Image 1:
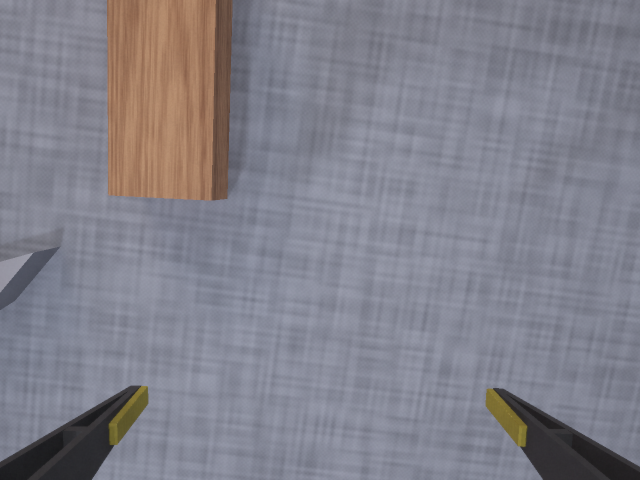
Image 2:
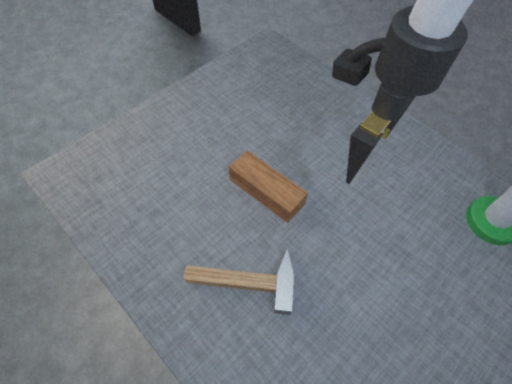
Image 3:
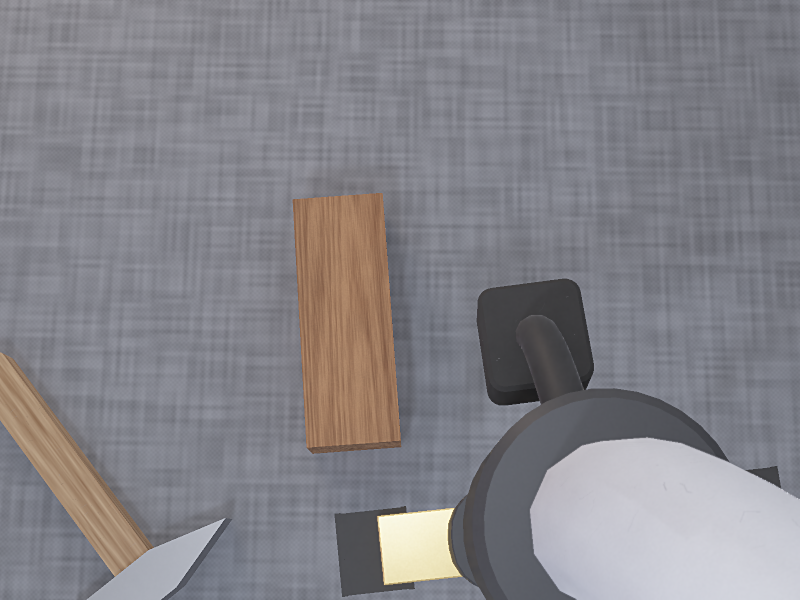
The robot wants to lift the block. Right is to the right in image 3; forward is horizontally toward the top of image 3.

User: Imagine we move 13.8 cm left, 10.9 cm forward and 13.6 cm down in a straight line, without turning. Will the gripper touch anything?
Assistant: Yes.
